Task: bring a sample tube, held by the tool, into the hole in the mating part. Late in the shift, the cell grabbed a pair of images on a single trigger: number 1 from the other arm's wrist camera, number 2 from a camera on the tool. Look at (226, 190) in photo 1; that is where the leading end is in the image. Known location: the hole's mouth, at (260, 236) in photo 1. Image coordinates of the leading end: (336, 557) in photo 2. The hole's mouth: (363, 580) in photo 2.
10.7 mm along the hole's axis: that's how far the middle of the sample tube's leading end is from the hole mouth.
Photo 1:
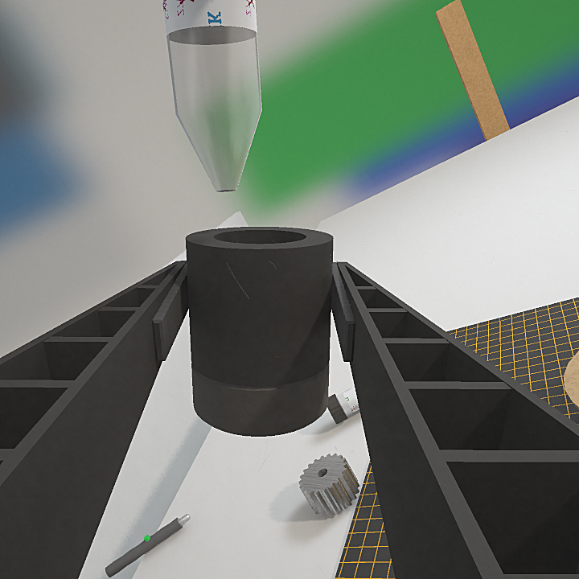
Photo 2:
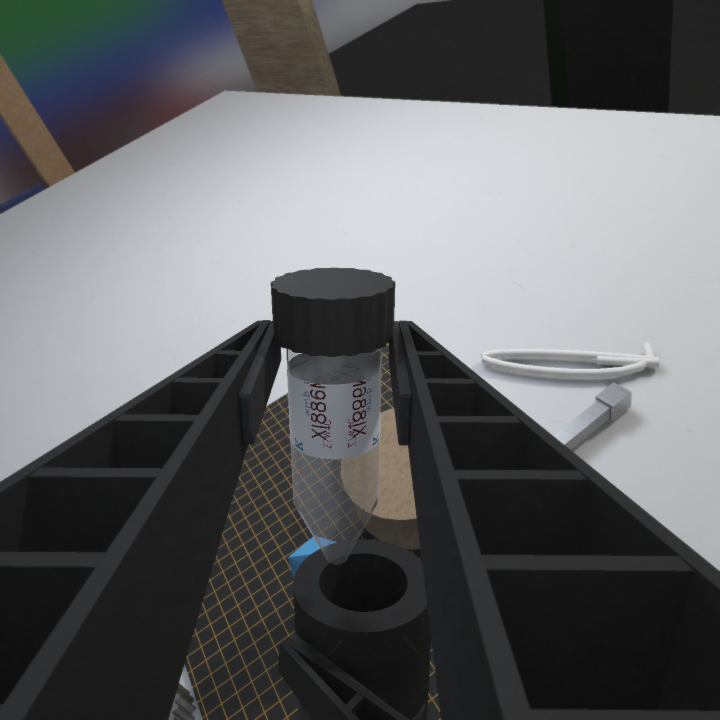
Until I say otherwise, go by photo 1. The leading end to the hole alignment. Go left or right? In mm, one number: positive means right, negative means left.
+8.0
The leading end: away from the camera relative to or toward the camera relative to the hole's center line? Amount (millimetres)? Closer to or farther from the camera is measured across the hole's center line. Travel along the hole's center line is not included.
Away, 2.5 mm
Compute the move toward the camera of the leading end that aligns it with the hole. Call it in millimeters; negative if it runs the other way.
+2.5
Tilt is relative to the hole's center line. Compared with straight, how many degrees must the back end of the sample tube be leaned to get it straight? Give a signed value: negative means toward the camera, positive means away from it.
+2°
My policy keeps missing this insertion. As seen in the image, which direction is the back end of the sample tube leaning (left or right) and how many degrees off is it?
Left, 4 degrees
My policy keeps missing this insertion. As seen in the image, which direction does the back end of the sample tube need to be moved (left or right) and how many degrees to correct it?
Right, 4 degrees
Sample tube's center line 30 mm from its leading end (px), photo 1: (213, 54)
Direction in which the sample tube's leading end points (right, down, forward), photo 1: [0.06, 0.95, 0.30]
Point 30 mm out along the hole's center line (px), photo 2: (363, 475)
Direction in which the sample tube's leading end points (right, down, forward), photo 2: [0.00, 0.93, 0.37]
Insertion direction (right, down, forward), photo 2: [0.00, 0.95, 0.30]
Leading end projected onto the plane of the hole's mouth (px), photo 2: (337, 594)
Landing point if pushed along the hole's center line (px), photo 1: (227, 234)
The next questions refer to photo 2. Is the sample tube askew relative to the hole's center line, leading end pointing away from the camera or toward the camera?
Away
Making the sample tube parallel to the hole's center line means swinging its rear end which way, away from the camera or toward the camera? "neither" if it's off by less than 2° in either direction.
Away
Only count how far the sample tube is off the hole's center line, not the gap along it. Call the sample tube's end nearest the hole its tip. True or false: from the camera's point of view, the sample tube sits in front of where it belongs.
True
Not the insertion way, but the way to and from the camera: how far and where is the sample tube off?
5.2 mm too close to the camera
